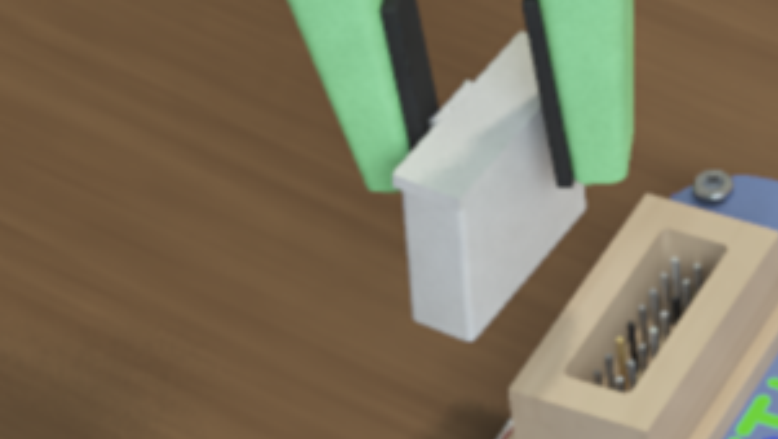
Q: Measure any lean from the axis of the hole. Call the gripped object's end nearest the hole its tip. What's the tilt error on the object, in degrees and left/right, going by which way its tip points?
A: 2.7° left
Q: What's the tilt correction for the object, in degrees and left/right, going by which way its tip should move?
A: 2.7° right
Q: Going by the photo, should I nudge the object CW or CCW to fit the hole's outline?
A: Nudge it 3.7° CCW.
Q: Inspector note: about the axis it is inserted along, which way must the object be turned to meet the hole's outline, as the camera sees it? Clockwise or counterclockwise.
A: counterclockwise
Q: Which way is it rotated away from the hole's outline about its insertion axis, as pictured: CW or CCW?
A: CW
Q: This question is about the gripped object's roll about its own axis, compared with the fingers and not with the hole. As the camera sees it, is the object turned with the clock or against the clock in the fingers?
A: with
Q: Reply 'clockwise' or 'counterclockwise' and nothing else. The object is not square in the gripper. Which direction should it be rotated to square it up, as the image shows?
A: counterclockwise
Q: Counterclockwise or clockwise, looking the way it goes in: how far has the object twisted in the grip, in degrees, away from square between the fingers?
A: clockwise, 25.1 degrees
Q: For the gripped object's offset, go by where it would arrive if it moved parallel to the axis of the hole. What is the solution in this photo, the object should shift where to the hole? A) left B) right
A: B
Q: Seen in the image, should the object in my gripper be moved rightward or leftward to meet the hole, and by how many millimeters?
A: Rightward, 16.8 mm
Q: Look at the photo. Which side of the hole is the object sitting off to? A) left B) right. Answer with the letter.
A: A
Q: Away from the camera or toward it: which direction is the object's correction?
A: Toward the camera.
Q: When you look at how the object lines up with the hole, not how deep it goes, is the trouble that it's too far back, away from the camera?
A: Yes
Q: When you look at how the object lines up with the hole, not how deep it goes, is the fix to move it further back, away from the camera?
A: No
